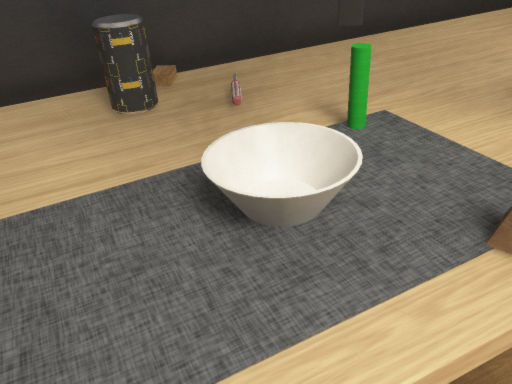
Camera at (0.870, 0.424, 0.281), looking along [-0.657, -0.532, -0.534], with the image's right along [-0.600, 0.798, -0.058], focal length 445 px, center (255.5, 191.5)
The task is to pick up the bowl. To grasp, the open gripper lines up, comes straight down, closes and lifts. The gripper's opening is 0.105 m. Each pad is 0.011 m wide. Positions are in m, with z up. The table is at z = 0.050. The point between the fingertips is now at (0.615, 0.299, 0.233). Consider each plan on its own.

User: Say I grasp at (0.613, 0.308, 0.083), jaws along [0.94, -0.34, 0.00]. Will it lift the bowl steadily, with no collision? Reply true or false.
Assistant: false

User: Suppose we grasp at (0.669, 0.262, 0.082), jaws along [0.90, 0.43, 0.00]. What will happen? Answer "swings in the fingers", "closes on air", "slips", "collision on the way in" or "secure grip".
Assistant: swings in the fingers
